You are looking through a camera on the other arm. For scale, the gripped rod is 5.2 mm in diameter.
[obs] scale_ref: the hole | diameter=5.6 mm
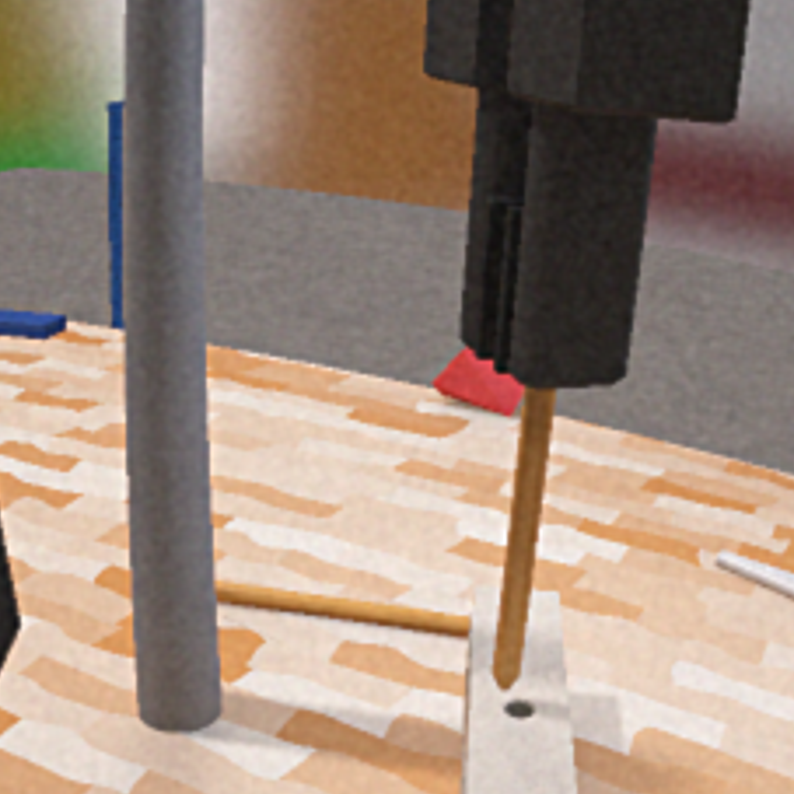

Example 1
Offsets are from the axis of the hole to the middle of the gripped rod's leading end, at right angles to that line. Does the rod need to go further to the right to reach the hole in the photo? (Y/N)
Y

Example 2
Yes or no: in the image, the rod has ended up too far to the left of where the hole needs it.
Yes

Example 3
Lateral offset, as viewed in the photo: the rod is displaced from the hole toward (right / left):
Left
